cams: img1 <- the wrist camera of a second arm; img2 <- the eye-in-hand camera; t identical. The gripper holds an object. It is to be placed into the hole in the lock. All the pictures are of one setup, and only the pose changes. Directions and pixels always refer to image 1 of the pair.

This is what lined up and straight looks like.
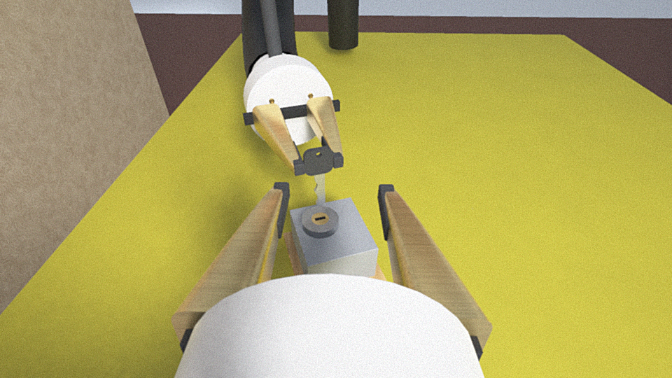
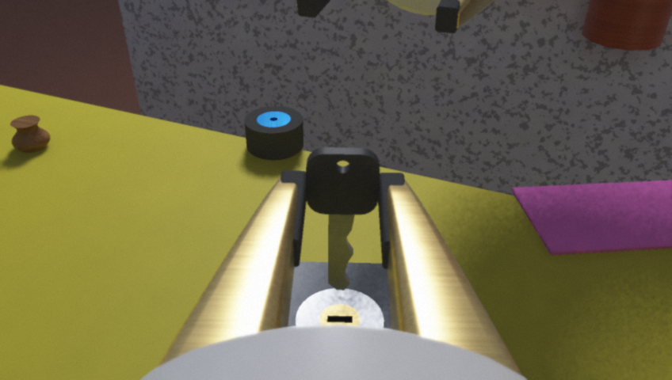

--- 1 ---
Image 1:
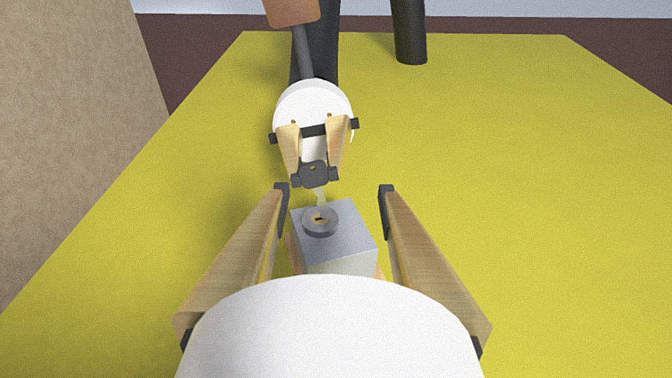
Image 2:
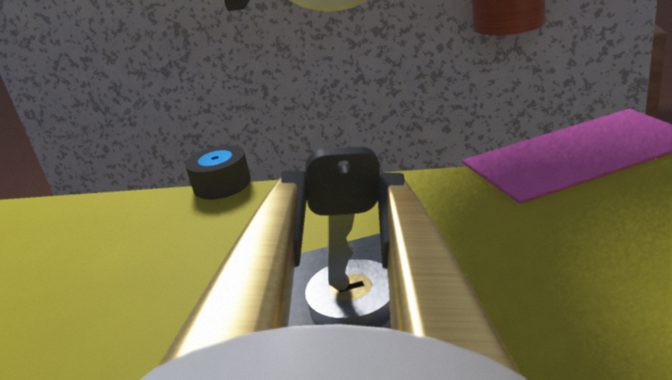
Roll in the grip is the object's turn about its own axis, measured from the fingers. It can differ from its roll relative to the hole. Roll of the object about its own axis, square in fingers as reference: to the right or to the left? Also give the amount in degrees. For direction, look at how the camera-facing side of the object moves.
Right, 9 deg
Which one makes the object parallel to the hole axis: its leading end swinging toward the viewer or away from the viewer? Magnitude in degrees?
Away, 6 deg
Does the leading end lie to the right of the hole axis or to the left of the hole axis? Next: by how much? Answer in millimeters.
Right, 3 mm
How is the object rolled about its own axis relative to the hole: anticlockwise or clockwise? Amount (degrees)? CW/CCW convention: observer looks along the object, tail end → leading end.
Clockwise, 5 deg

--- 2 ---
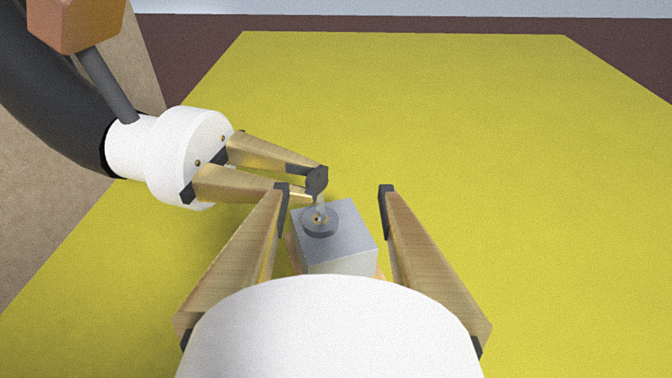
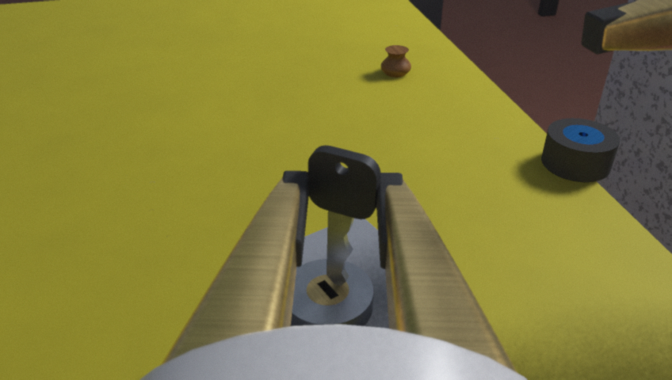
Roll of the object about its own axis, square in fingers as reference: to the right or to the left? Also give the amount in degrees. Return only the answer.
Left, 21 deg
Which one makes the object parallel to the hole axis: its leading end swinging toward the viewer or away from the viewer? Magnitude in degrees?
Toward, 1 deg
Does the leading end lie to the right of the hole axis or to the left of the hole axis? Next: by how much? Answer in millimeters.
Right, 1 mm
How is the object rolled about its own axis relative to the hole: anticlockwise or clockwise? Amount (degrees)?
Anticlockwise, 35 deg

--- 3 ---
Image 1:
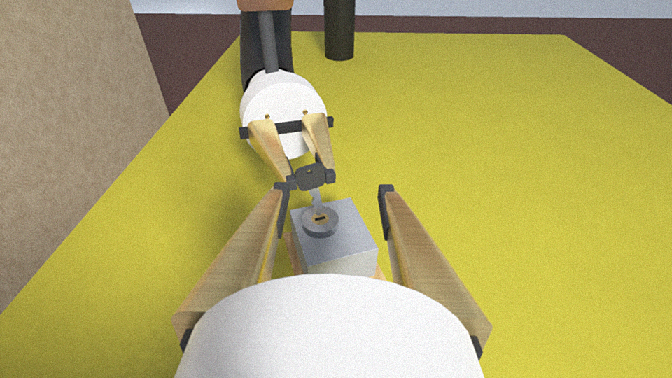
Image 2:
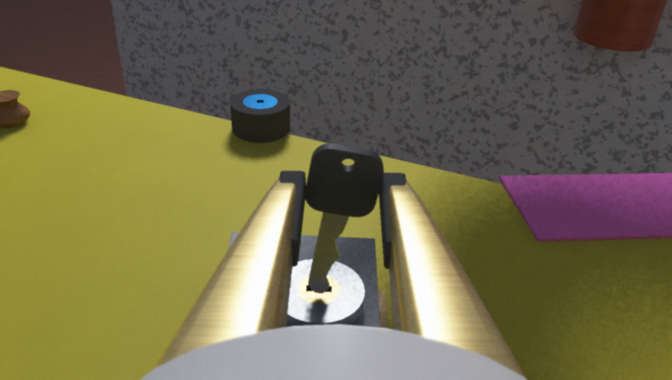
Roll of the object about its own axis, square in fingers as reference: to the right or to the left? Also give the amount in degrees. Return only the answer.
0 deg
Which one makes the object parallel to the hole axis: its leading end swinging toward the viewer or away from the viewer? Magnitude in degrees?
Toward, 5 deg
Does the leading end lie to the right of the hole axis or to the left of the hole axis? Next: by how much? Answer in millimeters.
Left, 1 mm
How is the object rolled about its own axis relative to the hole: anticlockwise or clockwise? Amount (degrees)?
0 deg

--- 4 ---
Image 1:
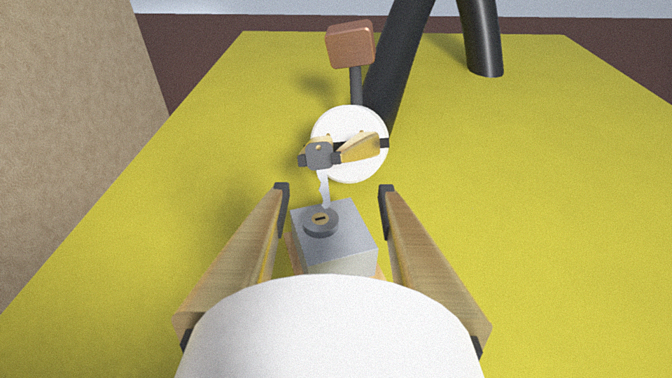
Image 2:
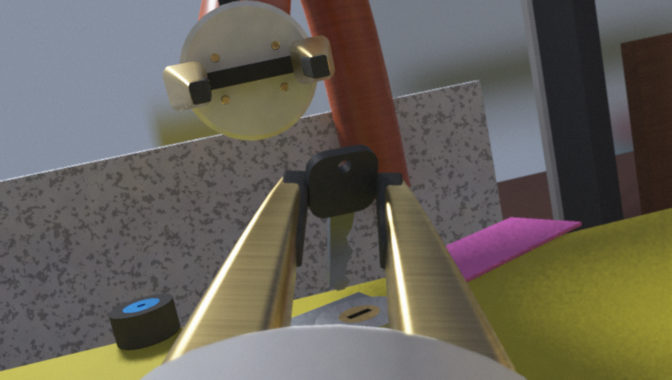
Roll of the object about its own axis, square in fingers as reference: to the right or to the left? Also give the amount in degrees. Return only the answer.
Right, 22 deg
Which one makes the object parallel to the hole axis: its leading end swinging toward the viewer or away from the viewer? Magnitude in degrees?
Away, 28 deg
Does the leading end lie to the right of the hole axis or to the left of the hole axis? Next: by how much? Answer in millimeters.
Right, 5 mm
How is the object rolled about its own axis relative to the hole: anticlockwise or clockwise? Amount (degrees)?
Clockwise, 10 deg
